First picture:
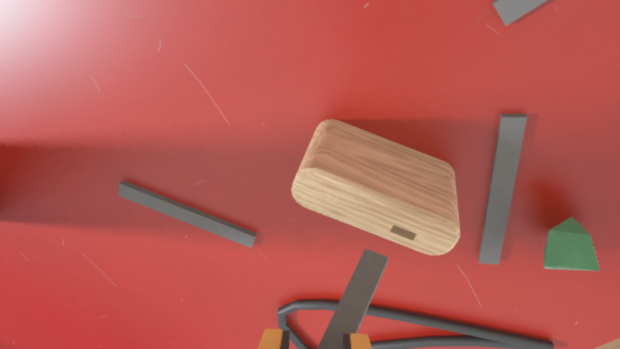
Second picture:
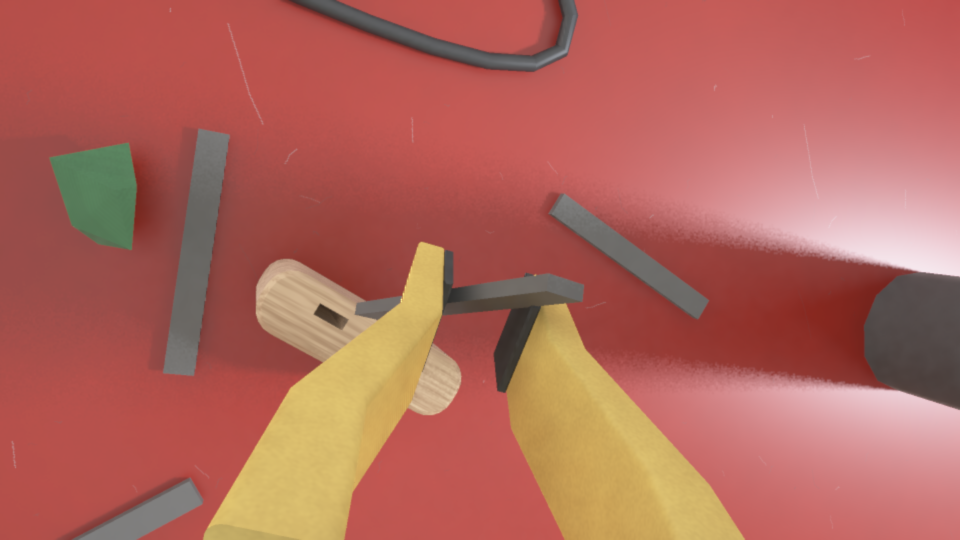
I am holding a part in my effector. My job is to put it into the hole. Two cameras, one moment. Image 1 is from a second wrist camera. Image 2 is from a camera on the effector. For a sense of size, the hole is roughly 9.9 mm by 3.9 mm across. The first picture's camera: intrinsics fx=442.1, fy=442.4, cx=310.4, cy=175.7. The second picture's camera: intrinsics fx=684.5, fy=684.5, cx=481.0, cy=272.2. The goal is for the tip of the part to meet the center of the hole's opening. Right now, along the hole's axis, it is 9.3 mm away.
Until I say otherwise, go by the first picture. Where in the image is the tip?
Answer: (376, 255)
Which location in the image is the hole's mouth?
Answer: (403, 232)
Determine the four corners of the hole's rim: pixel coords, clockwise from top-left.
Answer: (393, 224), (417, 234), (412, 240), (389, 231)
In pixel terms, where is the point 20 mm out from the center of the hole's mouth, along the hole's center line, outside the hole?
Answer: (401, 269)
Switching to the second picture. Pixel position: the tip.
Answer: (370, 312)
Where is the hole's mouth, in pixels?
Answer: (331, 316)
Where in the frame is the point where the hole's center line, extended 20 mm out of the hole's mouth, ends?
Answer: (338, 329)
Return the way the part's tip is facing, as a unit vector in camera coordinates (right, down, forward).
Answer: [-0.59, 0.10, 0.80]
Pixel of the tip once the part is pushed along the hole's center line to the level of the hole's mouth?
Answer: (365, 307)
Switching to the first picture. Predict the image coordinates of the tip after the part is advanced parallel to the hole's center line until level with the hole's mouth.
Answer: (378, 239)
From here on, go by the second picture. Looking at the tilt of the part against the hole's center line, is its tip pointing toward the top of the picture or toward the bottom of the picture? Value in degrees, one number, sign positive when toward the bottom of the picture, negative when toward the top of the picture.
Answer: +11
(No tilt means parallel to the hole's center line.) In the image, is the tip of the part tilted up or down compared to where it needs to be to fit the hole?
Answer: down
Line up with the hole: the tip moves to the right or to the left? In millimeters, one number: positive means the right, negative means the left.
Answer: -10.2
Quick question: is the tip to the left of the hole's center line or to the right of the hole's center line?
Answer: Right
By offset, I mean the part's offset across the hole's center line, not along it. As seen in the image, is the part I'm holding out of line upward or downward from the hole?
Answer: upward
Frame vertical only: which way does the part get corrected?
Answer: Toward the bottom
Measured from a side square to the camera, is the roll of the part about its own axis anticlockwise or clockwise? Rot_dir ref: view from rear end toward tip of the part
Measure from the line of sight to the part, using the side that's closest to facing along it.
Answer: Clockwise
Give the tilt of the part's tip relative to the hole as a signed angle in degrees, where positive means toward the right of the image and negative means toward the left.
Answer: -19°
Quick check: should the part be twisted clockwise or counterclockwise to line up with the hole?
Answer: clockwise
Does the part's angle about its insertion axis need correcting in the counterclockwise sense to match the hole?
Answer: No.
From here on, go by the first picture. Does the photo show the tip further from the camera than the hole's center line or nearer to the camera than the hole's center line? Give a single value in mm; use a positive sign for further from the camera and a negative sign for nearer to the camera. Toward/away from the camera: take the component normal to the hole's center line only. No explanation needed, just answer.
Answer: +4.7
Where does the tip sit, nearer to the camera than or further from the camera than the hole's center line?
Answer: Further
